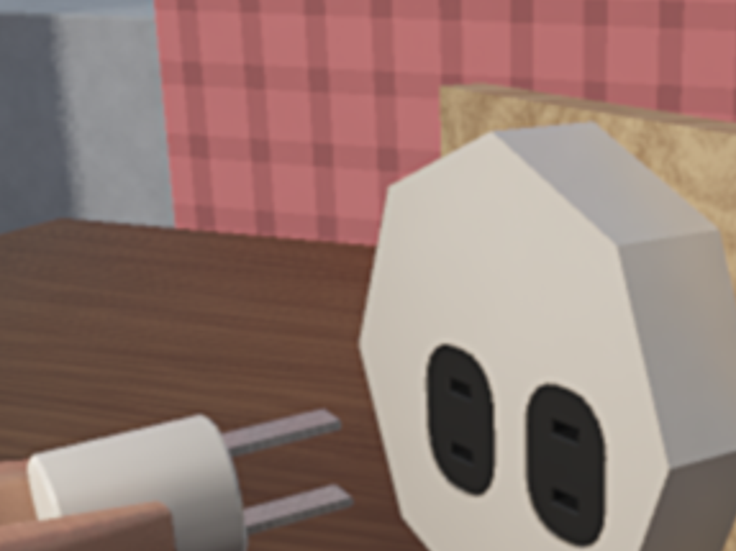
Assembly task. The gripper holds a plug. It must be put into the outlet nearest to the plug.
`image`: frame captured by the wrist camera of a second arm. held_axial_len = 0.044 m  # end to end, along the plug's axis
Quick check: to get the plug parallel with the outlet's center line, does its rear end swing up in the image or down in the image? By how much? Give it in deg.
1 degree up

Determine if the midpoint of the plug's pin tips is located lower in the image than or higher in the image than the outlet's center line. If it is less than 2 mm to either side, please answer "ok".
higher

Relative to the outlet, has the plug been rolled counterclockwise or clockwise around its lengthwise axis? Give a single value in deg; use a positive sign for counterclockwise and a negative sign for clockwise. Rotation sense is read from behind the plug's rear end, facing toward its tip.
1

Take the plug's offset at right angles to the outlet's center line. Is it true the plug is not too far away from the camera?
Yes

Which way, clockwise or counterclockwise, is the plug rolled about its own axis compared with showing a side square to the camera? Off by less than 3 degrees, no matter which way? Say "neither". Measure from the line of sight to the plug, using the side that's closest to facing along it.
clockwise

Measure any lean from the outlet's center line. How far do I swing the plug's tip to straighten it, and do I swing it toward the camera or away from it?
10°, away from the camera

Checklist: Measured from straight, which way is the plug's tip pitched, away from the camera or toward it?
The tip is pitched 10° toward the camera.

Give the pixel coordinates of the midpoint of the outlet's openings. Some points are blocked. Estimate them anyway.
(564, 466)

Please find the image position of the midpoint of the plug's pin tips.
(339, 457)

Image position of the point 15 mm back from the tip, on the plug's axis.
(247, 481)

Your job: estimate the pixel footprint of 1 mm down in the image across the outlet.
5.8

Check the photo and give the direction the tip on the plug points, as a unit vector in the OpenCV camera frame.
[0.86, -0.27, 0.44]

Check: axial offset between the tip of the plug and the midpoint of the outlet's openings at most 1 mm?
no

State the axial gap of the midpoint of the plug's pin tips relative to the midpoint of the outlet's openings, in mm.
43.8

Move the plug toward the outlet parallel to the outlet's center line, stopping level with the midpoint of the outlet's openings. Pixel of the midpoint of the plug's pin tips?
(563, 405)

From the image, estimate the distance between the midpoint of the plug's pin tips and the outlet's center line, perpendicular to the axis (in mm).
11.0
